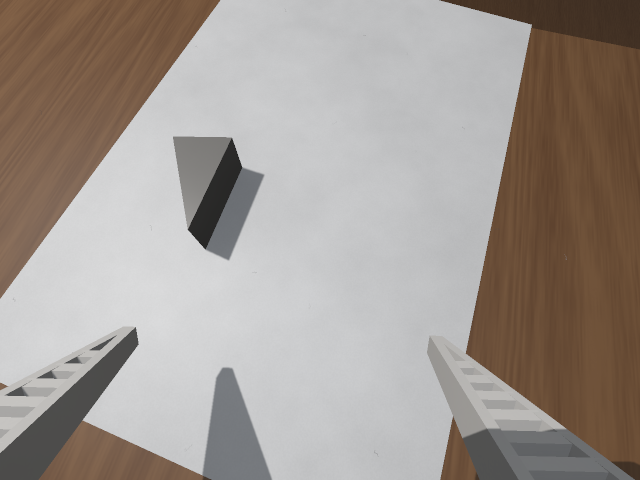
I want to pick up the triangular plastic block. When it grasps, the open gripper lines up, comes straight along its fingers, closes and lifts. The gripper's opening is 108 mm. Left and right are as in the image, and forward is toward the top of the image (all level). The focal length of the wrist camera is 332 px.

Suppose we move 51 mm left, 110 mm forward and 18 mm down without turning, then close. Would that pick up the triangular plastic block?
No

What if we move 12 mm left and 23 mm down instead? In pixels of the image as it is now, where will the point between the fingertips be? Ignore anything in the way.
[261, 344]

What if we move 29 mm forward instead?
[286, 265]

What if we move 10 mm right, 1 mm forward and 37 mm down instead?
[311, 344]

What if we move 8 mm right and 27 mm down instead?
[306, 345]
